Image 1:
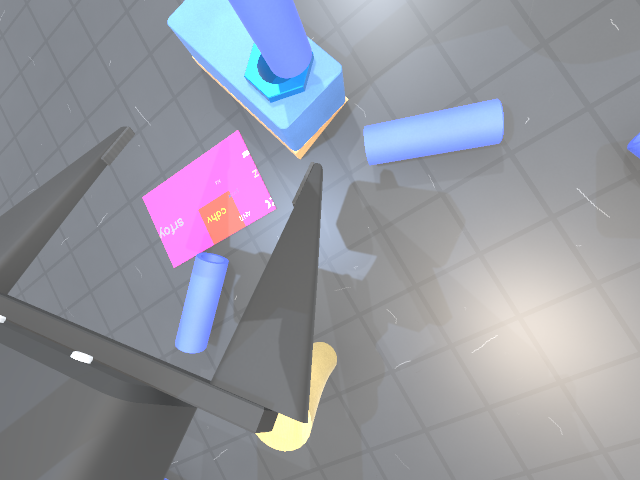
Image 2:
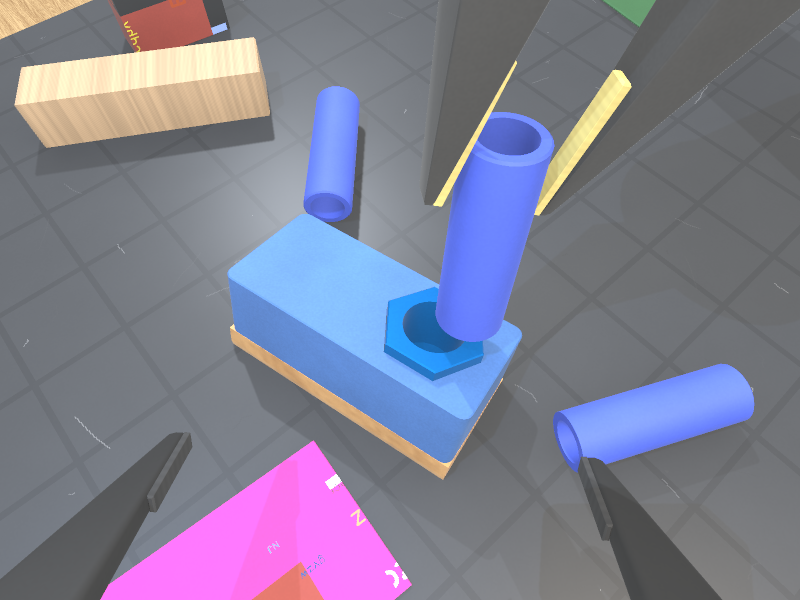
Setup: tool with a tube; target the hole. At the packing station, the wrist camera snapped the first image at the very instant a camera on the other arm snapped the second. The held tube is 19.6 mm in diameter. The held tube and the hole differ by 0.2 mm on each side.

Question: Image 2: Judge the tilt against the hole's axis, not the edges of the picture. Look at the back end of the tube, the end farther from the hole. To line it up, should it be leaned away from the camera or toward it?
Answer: Away
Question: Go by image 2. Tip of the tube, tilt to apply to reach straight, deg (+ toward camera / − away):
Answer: 3°
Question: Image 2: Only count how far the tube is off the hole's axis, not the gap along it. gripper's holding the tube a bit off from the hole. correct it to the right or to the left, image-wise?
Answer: to the left
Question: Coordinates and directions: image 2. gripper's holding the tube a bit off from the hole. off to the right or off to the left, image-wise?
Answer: to the right
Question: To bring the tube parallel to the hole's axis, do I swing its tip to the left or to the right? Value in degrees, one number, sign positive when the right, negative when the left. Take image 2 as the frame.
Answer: -5
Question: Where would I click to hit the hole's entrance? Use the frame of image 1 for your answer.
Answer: [277, 63]
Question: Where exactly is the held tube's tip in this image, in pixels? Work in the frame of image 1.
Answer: [289, 56]
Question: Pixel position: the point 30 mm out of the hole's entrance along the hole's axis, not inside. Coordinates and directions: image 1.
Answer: [256, 12]
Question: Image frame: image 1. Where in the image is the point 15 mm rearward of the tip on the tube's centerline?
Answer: [277, 31]
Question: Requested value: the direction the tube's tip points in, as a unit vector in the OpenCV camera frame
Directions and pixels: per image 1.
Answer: [0.23, 0.10, 0.97]
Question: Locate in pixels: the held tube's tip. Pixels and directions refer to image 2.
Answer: [468, 314]
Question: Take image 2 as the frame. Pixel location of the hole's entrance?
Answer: [435, 326]
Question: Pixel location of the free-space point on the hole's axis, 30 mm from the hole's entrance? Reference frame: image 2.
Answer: [455, 255]
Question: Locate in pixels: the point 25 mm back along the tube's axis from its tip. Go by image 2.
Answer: [482, 253]
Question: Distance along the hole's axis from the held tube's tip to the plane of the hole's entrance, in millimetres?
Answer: 8.6 mm
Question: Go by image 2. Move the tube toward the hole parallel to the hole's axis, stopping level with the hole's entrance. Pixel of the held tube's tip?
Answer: [462, 332]
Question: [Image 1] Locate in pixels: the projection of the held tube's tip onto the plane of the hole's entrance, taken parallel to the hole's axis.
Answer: [294, 69]
